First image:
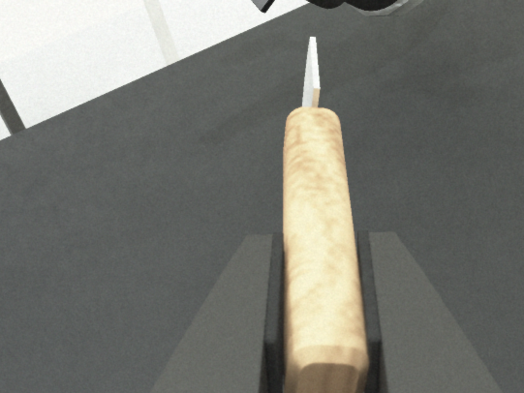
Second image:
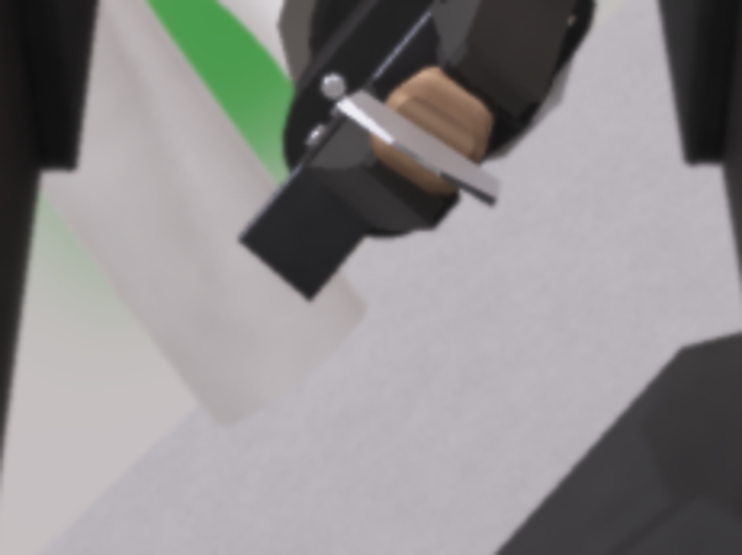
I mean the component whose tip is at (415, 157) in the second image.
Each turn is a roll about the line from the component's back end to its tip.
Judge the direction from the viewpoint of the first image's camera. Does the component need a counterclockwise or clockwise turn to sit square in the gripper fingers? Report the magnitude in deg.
8° counterclockwise
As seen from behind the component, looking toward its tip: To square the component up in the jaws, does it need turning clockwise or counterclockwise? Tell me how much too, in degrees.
8° counterclockwise
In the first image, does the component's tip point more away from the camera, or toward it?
away
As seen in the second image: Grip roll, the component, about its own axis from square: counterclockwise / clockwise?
counterclockwise
